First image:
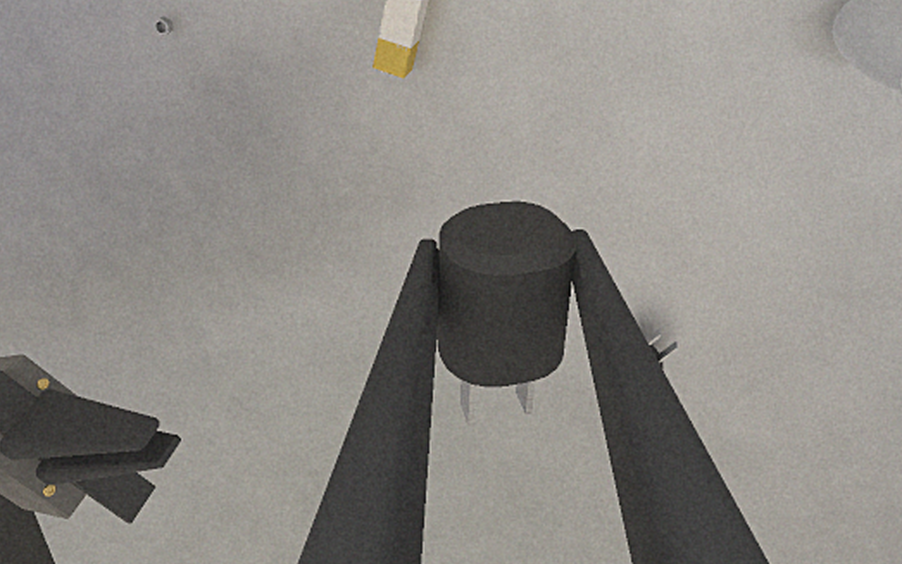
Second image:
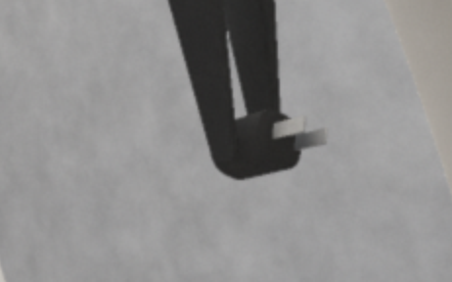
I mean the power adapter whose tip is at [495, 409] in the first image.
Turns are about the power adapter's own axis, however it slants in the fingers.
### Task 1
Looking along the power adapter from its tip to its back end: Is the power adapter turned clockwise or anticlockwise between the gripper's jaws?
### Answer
clockwise
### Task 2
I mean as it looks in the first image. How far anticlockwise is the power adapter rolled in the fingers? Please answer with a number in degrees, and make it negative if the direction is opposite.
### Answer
16
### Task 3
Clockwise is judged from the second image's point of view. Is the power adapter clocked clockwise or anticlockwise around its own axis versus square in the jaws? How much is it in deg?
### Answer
16° clockwise
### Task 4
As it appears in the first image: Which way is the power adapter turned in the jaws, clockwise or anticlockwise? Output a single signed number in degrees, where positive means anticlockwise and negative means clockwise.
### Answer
16
